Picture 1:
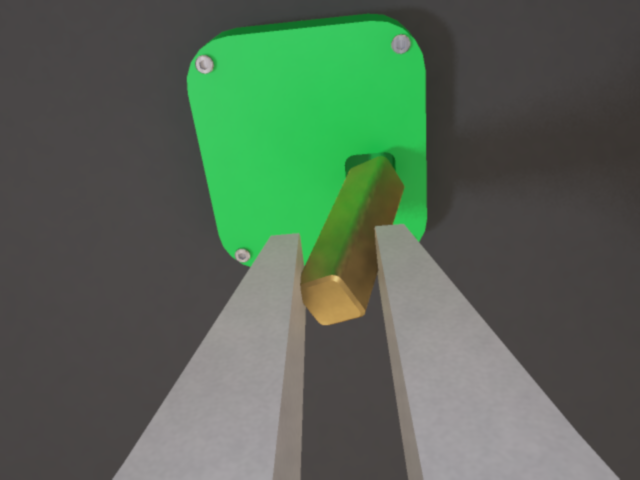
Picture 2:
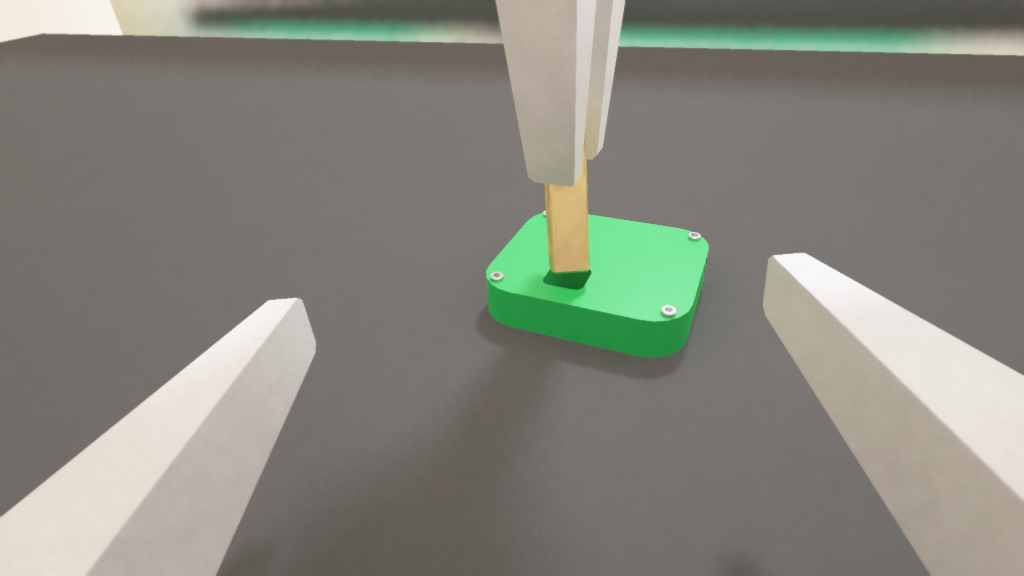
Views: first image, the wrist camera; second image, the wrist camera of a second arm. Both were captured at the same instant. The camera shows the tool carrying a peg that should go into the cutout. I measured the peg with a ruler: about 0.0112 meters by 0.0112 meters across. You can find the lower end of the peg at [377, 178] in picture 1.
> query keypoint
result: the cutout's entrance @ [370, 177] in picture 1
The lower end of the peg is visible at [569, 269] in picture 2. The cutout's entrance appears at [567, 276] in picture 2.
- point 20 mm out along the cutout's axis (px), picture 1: [375, 211]
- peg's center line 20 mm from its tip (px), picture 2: [566, 201]
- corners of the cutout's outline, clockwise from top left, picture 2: [554, 262], [593, 269], [581, 291], [540, 283]
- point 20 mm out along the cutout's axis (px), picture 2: [568, 216]
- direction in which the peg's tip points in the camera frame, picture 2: [0.07, 0.96, 0.26]
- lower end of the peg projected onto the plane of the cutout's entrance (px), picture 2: [568, 279]
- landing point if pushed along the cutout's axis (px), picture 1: [376, 173]
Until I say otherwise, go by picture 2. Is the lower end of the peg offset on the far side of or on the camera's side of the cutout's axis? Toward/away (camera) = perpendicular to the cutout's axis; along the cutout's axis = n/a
camera's side
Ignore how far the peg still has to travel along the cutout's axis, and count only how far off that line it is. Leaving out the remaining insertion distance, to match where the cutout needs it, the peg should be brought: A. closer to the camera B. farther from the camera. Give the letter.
B
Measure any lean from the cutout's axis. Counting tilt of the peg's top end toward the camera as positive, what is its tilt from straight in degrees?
-18°
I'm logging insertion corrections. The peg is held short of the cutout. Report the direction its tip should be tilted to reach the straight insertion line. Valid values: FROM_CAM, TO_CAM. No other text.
FROM_CAM
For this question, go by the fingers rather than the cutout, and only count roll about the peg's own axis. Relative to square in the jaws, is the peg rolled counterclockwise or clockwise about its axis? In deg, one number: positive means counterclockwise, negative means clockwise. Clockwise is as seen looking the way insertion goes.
29
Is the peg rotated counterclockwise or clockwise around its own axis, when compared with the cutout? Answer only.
counterclockwise
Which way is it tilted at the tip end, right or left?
right
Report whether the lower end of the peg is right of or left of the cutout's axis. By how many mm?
0 mm
